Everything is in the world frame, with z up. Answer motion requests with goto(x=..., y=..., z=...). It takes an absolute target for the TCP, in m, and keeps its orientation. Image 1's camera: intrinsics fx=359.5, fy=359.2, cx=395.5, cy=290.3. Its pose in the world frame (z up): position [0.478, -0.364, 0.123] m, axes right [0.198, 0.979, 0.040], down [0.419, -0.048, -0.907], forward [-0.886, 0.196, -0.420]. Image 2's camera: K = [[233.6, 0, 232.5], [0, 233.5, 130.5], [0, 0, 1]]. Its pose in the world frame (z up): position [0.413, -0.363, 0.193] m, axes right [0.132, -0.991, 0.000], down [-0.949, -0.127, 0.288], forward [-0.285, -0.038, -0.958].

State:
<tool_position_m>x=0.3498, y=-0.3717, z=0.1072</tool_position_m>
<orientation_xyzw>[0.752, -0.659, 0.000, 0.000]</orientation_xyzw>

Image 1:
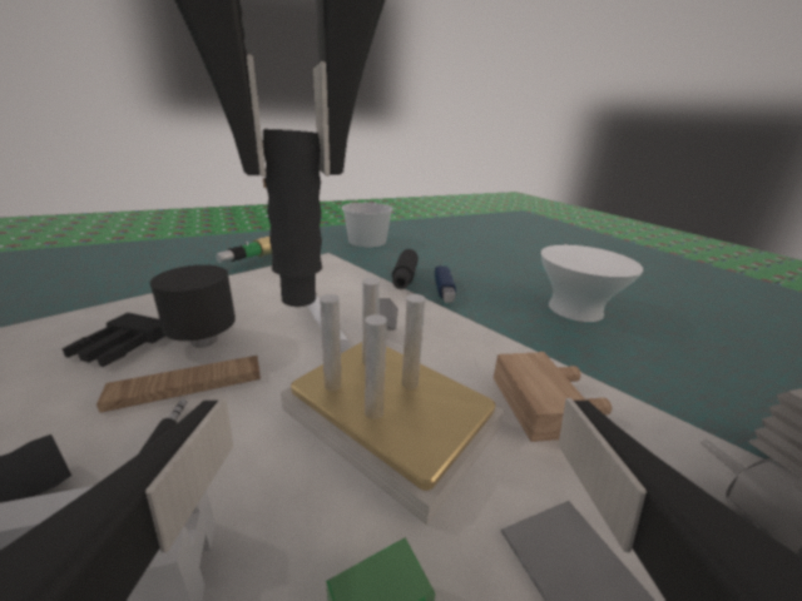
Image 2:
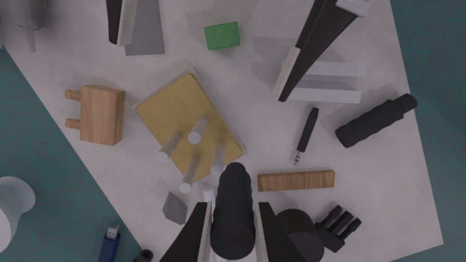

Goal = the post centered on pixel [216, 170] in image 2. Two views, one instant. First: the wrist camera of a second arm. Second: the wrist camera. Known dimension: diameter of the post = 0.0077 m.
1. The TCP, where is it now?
x=0.3498, y=-0.3717, z=0.1072
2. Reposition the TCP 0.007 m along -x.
goto(x=0.3428, y=-0.3717, z=0.1072)
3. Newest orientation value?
[0.752, -0.659, 0.000, 0.000]
